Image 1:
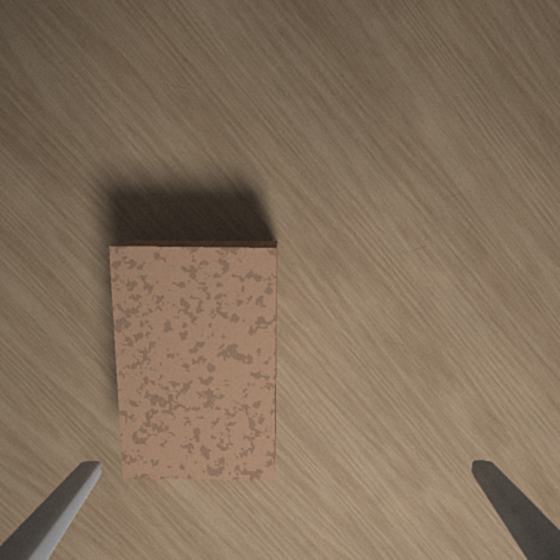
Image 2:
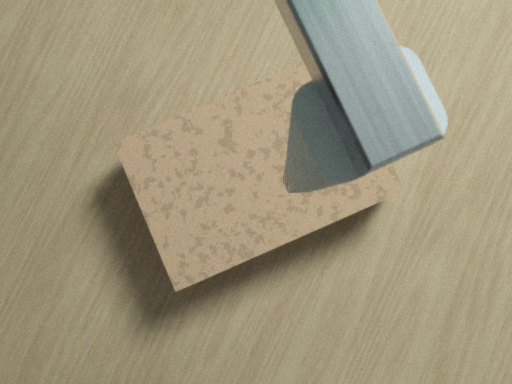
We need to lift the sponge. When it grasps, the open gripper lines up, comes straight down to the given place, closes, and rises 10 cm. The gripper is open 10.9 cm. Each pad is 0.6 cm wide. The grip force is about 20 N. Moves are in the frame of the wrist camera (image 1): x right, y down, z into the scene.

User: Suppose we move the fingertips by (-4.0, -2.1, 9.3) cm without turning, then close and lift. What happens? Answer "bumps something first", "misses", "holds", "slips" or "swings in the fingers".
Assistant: holds
